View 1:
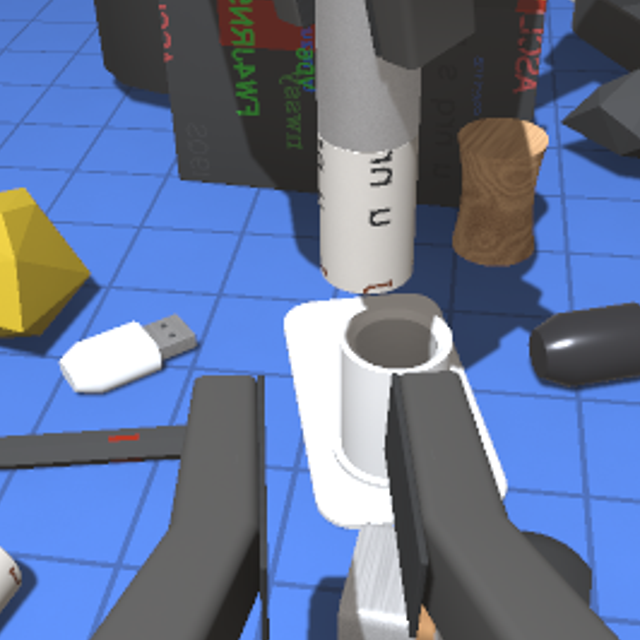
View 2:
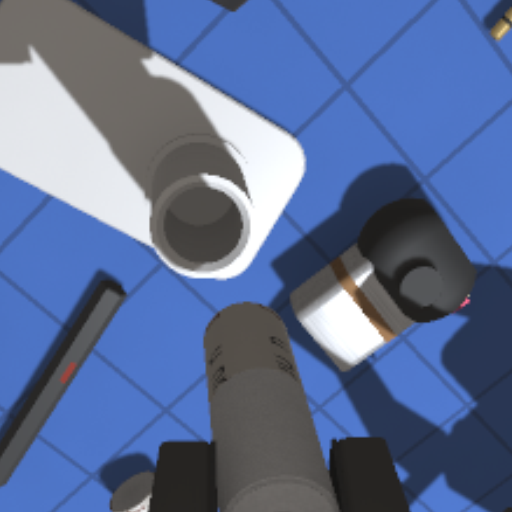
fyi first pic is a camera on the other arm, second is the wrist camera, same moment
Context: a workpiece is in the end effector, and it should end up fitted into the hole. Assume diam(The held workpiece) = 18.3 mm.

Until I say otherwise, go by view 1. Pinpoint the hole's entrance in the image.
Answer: [396, 337]
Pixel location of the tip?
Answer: [366, 268]
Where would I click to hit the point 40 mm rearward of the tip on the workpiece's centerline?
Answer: [368, 80]
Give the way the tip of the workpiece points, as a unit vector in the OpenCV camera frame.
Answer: [0.03, 0.79, 0.61]
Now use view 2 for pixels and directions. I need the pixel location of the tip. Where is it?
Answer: [245, 340]
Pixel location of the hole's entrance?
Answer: [203, 228]
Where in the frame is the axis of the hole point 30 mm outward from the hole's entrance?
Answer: [209, 273]
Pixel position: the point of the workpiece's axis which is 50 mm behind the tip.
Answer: [270, 470]
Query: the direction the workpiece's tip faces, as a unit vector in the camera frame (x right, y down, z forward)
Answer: [-0.09, -0.49, 0.86]
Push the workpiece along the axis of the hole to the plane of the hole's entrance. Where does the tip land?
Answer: [235, 288]
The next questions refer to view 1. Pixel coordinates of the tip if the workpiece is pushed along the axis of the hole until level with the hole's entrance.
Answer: [365, 382]
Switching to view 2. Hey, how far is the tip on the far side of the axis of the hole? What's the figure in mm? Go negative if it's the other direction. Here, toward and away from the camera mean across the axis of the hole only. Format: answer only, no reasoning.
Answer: 16.4
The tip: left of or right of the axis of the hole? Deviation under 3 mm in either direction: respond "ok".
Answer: right
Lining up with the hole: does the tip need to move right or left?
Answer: left
